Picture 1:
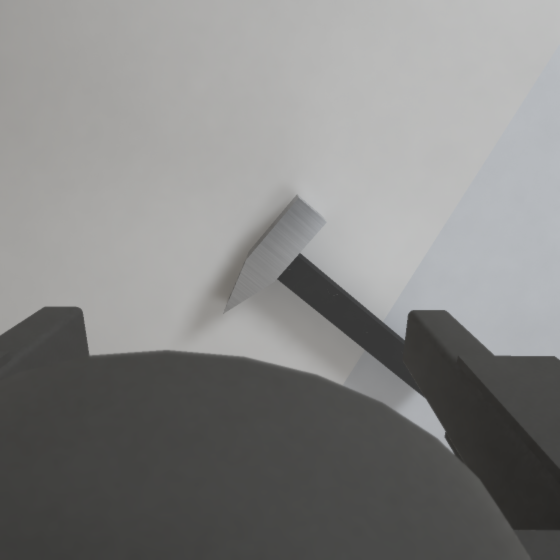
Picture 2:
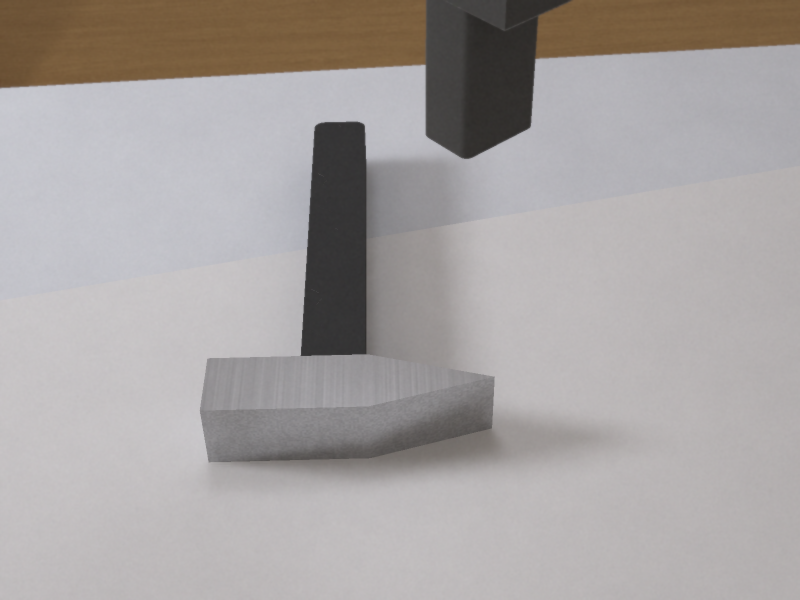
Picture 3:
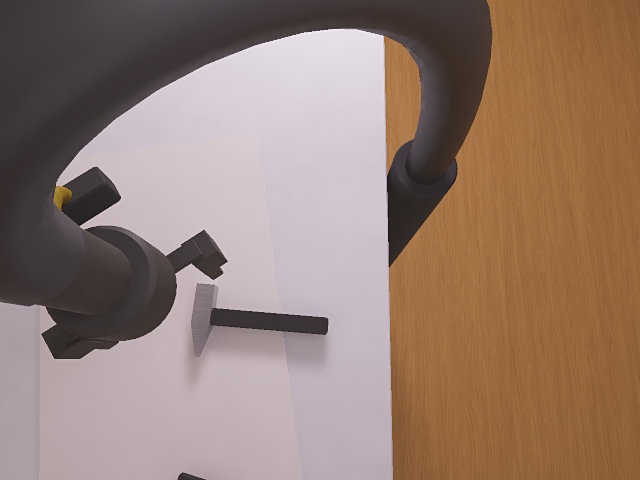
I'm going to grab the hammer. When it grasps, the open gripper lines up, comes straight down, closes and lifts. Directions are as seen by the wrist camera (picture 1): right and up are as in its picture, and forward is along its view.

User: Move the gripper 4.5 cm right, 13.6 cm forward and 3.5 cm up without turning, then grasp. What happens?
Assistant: A finger hits the hammer on the way in.

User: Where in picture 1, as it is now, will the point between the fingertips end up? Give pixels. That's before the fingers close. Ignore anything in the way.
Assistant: [329, 256]
